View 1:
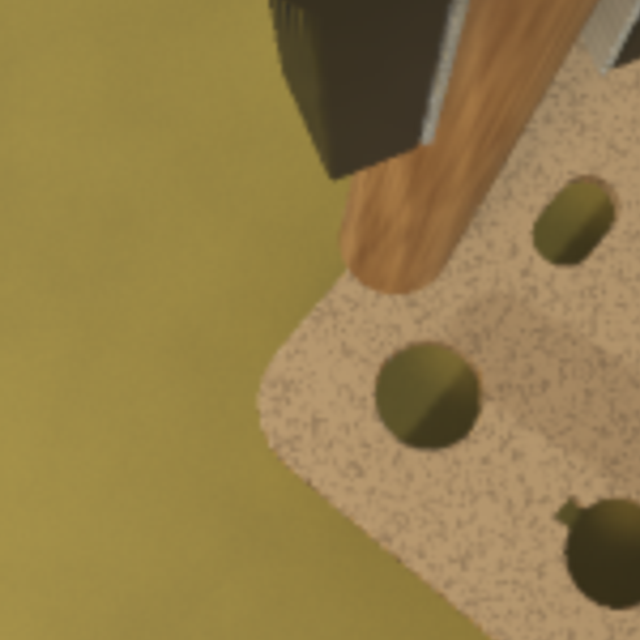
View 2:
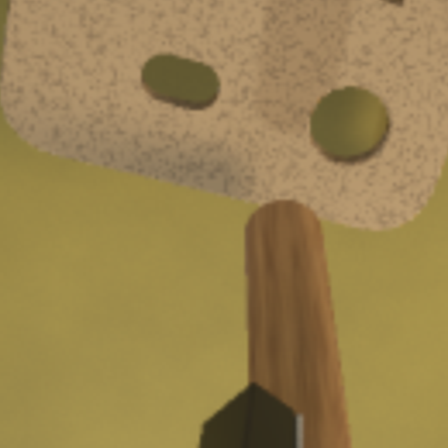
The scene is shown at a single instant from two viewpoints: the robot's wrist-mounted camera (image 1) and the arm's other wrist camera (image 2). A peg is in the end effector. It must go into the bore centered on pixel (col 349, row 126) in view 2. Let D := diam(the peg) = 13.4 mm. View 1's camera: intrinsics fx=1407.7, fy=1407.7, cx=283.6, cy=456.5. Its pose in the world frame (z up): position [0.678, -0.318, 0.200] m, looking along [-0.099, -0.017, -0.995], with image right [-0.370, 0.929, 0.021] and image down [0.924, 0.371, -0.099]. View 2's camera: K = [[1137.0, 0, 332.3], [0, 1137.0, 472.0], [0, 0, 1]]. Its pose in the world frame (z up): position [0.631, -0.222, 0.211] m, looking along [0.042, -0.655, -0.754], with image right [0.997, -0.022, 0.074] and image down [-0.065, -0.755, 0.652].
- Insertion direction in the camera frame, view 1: [-0.02, 0.10, 0.99]
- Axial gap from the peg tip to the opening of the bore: 16.1 mm
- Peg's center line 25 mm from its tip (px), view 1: (420, 176)
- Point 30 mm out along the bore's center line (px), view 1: (465, 355)
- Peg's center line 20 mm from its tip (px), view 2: (288, 298)
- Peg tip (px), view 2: (283, 235)
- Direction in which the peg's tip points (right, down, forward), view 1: [-0.02, 0.10, 0.99]
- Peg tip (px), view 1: (395, 239)
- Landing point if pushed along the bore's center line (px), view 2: (279, 191)
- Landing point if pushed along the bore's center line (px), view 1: (383, 270)
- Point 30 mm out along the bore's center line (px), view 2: (366, 208)
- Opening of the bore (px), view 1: (430, 395)
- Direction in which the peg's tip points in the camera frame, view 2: [-0.07, -0.65, 0.75]

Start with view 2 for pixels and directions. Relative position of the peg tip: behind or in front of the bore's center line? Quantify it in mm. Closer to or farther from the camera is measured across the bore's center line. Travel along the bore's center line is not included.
10.2 mm behind

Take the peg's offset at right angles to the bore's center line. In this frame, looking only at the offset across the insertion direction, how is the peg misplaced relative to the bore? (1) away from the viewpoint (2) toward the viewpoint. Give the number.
1
